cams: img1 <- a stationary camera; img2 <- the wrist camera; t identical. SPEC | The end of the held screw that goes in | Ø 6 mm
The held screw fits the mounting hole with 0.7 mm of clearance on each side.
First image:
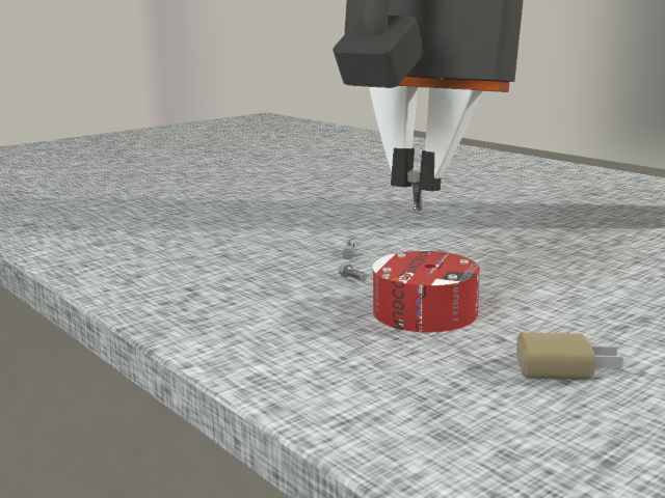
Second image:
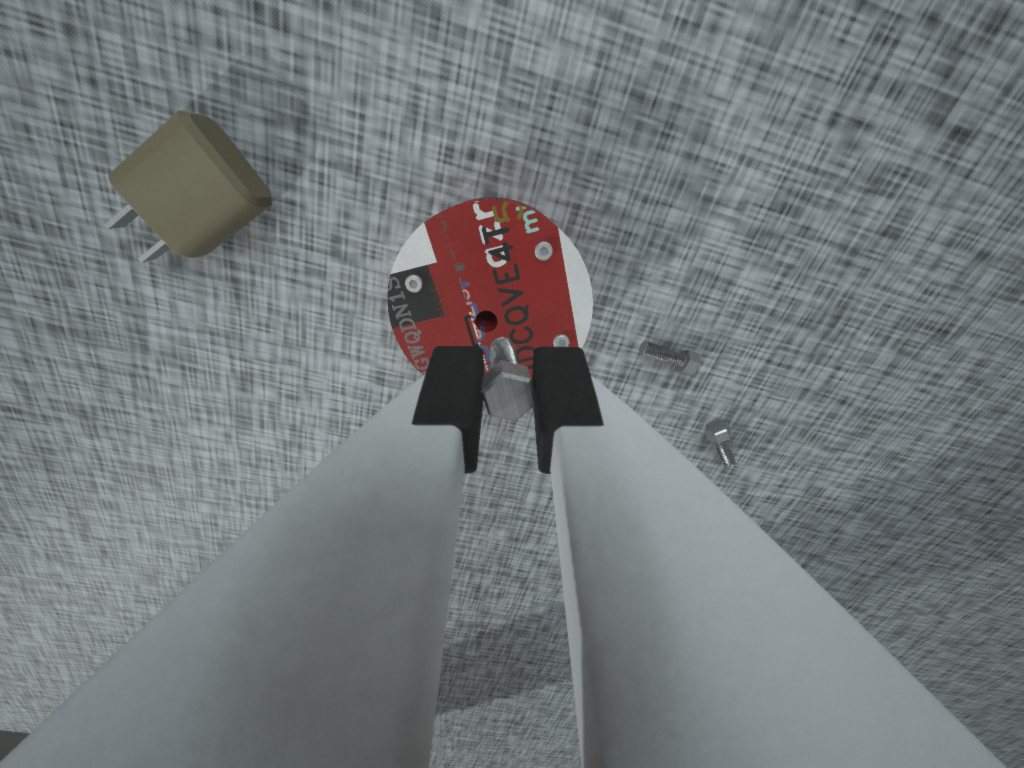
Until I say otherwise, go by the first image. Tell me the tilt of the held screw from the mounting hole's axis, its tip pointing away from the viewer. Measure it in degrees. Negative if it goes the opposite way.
-2
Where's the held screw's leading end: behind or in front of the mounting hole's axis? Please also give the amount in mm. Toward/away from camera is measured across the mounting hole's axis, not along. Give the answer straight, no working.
2.0 mm in front
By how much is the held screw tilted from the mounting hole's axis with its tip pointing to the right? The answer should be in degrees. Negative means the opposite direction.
4
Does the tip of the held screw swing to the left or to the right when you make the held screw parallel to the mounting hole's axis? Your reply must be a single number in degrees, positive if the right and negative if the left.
-4
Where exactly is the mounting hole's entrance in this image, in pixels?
(430, 266)
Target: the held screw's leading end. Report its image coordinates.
(418, 210)
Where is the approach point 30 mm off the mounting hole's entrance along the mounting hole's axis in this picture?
(431, 220)
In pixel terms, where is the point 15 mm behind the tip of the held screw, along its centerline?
(416, 186)
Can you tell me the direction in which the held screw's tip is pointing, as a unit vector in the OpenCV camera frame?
[0.08, 0.96, 0.26]
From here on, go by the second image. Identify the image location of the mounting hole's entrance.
(486, 321)
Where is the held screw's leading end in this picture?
(502, 348)
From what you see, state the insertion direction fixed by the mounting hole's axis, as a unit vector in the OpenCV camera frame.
[-0.01, -0.47, 0.88]
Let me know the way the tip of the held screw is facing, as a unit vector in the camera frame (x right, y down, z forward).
[-0.08, -0.46, 0.88]
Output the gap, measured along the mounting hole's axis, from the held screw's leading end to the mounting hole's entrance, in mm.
36.7
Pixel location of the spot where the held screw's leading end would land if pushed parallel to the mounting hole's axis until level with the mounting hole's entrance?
(504, 304)
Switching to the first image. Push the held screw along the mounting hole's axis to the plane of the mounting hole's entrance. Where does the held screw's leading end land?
(417, 267)
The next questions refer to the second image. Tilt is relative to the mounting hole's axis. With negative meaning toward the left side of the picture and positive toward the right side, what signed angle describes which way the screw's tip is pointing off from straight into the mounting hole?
-4°
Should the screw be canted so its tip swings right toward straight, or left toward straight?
Right
